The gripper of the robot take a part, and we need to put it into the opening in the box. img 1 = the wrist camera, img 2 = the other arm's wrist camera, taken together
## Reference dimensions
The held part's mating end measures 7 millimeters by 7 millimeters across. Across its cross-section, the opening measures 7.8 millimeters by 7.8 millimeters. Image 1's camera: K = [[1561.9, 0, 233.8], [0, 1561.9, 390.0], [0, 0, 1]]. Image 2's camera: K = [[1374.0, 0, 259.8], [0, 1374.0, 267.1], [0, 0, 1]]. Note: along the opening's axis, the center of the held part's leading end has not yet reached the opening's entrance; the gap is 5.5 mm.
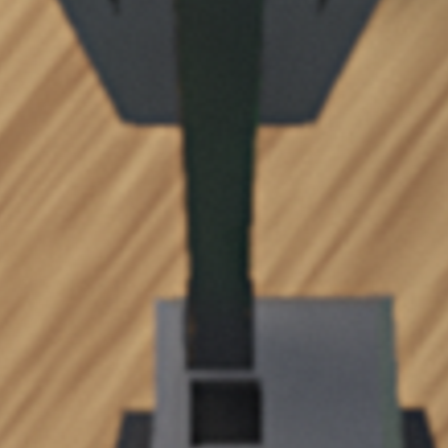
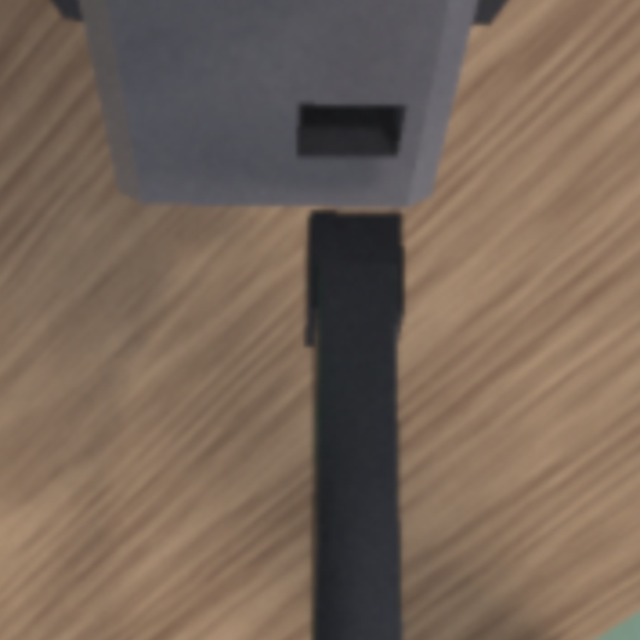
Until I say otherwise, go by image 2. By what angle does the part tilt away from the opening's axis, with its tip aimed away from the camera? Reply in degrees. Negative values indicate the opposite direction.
2.6
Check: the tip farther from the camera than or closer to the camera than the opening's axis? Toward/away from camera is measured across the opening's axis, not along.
farther
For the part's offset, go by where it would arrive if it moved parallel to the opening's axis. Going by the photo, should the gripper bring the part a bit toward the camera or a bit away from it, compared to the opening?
A bit toward the camera, 5.8 mm.
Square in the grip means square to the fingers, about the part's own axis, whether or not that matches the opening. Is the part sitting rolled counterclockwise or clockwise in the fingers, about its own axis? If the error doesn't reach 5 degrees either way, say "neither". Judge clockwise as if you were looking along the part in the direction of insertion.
neither
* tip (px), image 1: [219, 340]
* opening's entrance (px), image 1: [225, 411]
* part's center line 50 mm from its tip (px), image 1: [218, 96]
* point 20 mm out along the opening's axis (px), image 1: [223, 335]
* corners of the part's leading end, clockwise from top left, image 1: [185, 309], [253, 309], [253, 372], [185, 372]
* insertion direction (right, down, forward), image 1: [0.00, 0.37, 0.93]
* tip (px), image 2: [353, 232]
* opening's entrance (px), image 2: [349, 131]
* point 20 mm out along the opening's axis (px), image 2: [352, 385]
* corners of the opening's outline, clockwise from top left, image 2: [298, 103], [407, 105], [397, 158], [296, 156]
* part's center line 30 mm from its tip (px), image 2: [354, 628]
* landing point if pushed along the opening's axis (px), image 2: [352, 169]
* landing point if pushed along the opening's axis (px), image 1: [220, 361]
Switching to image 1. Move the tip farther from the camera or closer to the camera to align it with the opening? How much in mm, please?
closer, 5.8 mm
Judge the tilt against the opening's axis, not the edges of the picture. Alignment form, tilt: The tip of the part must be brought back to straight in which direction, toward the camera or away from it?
The tip must be brought back 2.6° toward the camera.
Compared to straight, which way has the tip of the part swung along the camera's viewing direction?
Away from the camera
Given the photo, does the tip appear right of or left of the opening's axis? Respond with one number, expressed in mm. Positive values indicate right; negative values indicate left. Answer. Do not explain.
-0.4
